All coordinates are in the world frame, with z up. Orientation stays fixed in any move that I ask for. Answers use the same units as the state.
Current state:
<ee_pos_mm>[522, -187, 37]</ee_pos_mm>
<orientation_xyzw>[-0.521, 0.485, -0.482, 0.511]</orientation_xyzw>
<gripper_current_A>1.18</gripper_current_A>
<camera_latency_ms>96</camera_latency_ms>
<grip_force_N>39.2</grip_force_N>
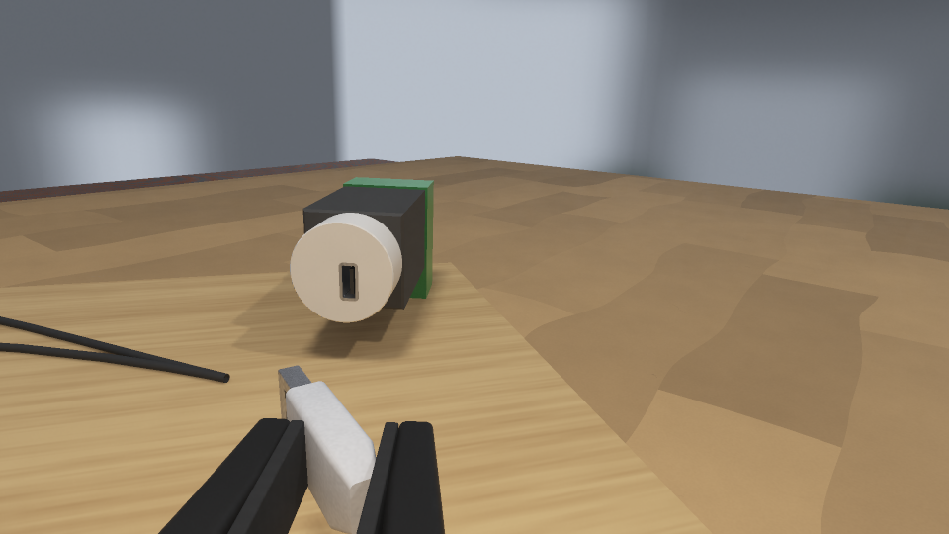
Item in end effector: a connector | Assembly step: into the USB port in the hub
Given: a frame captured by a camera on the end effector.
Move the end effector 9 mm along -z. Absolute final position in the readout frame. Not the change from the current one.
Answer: [522, -187, 28]

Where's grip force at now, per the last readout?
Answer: 39.2 N
